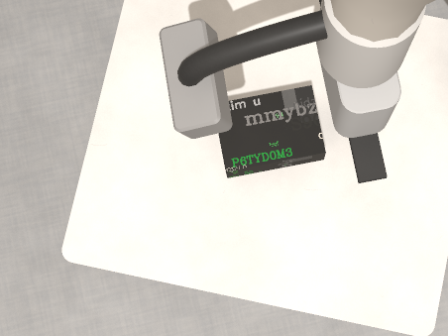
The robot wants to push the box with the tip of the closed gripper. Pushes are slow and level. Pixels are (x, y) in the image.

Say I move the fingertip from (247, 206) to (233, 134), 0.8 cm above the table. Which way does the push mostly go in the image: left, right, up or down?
up

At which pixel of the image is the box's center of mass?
(269, 132)

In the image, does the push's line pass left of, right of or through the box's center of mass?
Left of it

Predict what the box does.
It slides, and turns clockwise by about 40° (seen from above).
